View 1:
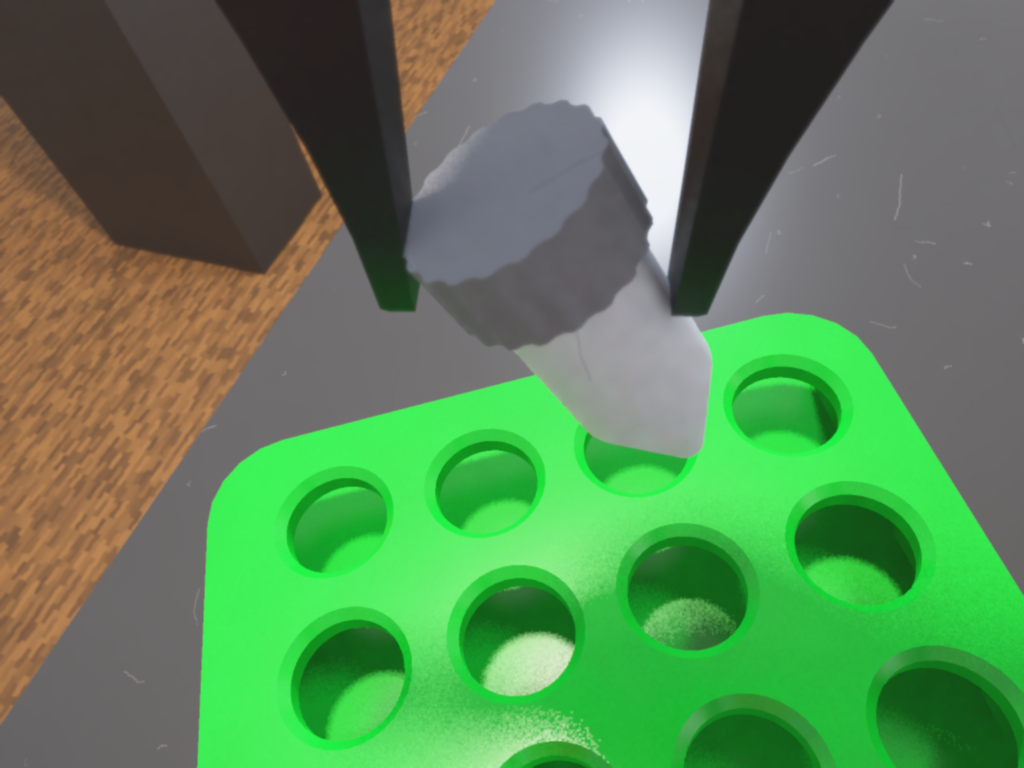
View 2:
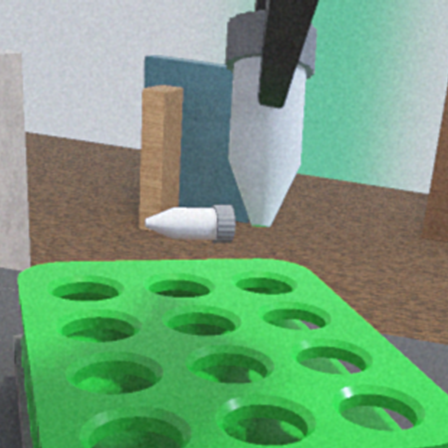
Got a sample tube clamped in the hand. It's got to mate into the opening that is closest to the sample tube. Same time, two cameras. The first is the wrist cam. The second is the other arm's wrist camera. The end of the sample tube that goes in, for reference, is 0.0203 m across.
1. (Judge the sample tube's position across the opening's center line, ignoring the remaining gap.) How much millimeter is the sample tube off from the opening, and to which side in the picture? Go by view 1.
1.0 mm to the left
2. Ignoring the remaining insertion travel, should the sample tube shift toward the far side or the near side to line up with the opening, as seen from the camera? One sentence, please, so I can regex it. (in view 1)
It should shift toward the near side.
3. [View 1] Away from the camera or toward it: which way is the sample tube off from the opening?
away
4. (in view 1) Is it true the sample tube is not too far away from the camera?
No
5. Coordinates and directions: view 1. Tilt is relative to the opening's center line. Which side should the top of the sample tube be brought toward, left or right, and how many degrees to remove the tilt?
Right, 22°
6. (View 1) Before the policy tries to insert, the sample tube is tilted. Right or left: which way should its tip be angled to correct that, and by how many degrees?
Left, 22 degrees
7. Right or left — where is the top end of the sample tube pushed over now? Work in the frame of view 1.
It is pushed over to the left.
